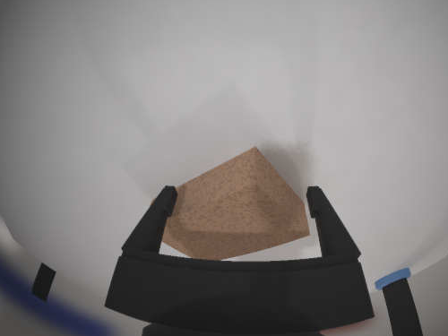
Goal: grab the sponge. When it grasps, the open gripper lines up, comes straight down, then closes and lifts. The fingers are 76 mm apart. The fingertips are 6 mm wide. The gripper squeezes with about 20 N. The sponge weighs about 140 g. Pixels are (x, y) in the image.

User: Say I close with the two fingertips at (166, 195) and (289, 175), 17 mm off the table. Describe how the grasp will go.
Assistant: It slips out as the fingers close.
